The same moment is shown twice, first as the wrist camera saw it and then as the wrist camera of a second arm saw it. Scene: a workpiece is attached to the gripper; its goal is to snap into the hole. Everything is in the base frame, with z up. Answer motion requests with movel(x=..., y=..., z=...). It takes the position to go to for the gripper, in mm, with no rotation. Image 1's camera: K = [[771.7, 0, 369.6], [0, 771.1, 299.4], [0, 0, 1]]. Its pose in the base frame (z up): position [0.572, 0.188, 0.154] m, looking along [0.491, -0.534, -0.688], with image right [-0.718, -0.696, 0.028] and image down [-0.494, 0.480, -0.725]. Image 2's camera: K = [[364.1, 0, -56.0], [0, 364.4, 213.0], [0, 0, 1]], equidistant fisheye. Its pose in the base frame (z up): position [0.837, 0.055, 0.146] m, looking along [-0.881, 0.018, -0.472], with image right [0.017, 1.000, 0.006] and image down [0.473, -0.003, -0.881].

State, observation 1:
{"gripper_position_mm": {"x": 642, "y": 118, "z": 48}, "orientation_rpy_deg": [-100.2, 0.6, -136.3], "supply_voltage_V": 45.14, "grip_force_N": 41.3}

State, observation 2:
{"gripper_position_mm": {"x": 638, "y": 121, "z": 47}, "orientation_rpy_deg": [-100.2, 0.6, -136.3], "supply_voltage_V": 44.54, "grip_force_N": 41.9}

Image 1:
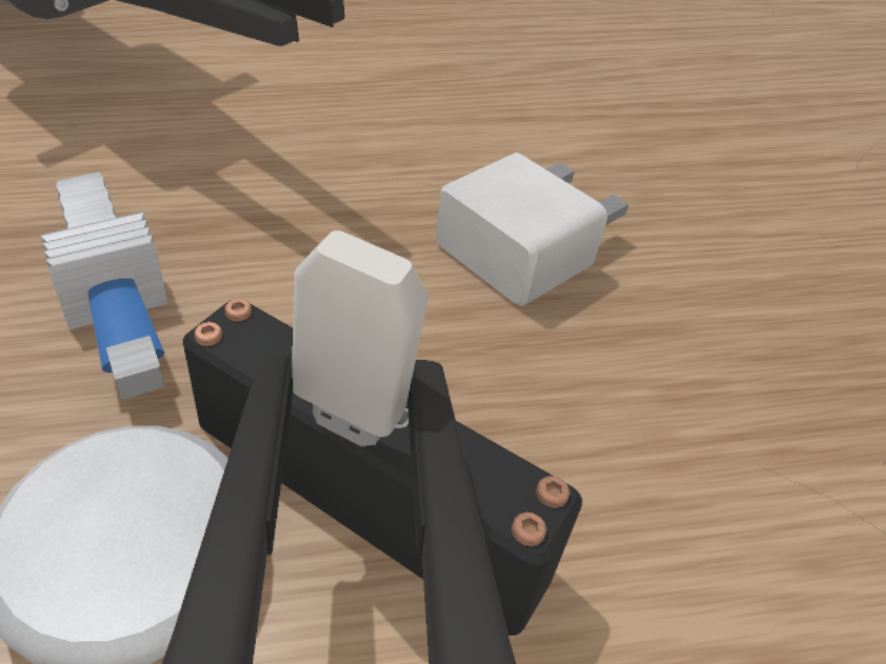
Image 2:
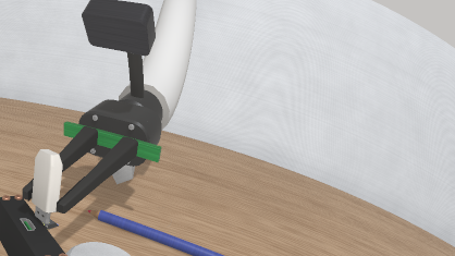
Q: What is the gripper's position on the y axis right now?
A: 121 mm

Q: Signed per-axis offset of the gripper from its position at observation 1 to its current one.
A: {"x": -4, "y": 3, "z": -1}
